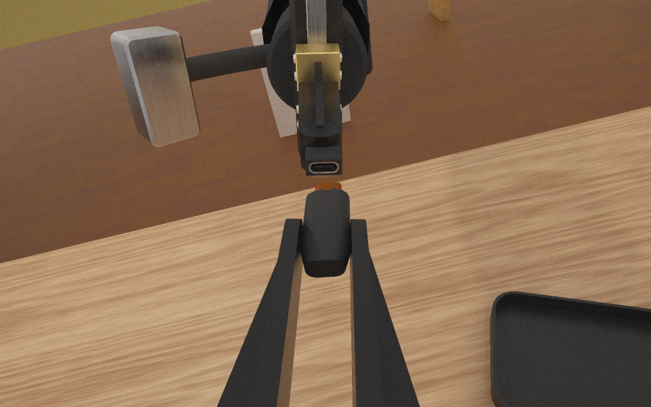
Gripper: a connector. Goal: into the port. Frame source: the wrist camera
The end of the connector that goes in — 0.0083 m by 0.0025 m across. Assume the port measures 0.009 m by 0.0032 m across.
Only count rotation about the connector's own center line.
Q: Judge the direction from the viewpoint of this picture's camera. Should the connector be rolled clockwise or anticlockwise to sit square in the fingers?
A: Clockwise
